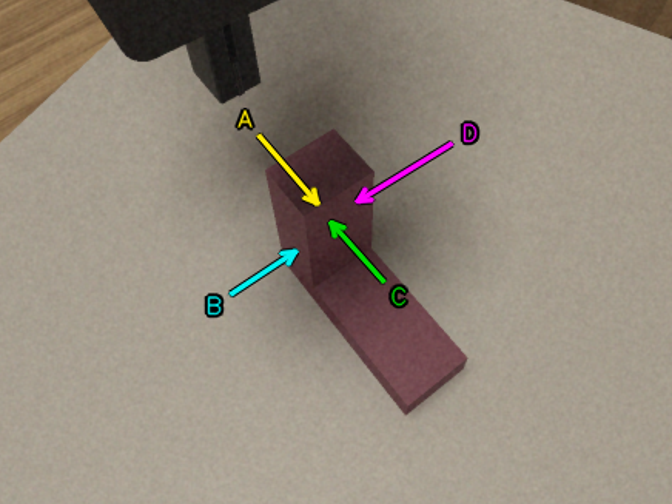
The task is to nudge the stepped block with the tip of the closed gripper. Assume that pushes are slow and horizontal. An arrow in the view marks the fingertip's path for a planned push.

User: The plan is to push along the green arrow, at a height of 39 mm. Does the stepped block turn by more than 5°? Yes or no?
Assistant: No
